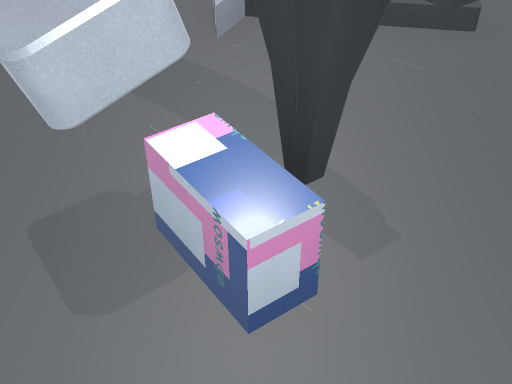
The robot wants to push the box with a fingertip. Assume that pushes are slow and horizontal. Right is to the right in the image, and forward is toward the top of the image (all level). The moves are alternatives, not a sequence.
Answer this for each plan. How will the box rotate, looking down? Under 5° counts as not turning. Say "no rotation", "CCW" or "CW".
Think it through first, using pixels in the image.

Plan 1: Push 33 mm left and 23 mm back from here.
Center of mass: [230, 216]
Path: [303, 174] to [220, 212]
Looking along the push, its line passes 11 mm right of the center of mass.
Pushing on the right turns it counterclockwise.
Answer: CCW

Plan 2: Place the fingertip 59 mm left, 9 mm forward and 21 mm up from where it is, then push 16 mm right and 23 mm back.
Center of mass: [230, 216]
Path: [156, 118] to [193, 152]
The line of the push goes through the center of mass.
That leaves almost no lever to turn it.
Answer: no rotation
